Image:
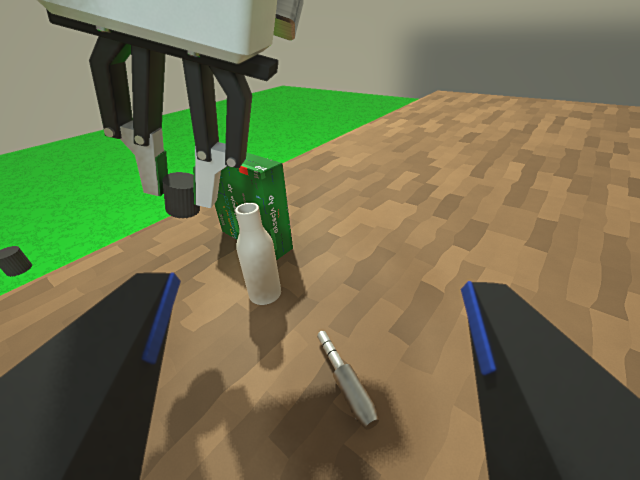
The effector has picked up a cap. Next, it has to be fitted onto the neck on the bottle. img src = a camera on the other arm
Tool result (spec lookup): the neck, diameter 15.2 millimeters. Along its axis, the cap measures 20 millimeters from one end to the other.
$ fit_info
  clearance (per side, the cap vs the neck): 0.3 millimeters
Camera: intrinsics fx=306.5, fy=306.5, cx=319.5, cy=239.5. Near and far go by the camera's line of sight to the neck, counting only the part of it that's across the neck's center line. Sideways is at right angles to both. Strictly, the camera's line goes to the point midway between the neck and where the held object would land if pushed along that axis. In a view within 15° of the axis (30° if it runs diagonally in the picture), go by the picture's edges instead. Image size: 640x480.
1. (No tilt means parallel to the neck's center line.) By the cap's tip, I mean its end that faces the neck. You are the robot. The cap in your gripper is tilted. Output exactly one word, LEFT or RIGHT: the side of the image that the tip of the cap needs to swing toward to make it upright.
RIGHT
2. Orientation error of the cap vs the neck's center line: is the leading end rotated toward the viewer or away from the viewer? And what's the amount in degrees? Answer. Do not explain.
Away, 8°
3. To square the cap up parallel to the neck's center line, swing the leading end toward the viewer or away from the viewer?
Toward
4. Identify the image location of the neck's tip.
(246, 208)
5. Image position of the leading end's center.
(182, 209)
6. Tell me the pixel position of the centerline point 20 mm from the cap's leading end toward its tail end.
(181, 180)
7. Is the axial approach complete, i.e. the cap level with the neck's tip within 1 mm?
No
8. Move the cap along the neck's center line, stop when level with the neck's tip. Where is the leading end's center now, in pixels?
(186, 218)
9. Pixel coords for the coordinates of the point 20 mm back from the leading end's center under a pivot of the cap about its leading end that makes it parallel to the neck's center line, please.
(172, 179)
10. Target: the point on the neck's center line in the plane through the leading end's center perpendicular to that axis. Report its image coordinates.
(244, 199)
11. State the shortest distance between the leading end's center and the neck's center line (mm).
37.8 mm
